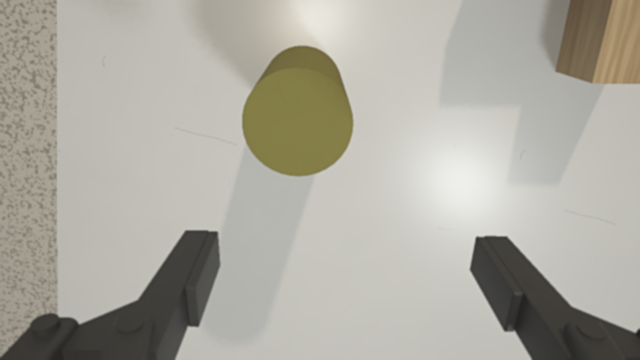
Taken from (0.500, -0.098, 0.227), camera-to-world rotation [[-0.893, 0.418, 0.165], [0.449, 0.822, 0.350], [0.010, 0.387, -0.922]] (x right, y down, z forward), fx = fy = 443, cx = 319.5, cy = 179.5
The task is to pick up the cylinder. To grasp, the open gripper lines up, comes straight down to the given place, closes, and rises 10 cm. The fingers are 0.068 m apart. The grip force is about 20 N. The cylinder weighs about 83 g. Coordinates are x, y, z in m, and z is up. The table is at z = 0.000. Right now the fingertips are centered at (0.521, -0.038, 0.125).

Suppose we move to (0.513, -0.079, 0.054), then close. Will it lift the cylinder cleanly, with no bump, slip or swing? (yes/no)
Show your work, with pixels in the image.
Open fingertips: (217, 58) and (396, 62)
Their height above the table: 0.054 m
Way in: clear.
The fingers overlap it by 0.019 m from their tips.
They meet a corner or a slope.
That's too steep for friction to hold.
Answer: no

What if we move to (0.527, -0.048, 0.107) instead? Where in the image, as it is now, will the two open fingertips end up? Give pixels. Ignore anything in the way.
(196, 197) and (422, 202)

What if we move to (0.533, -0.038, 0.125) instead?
(181, 265) and (429, 270)
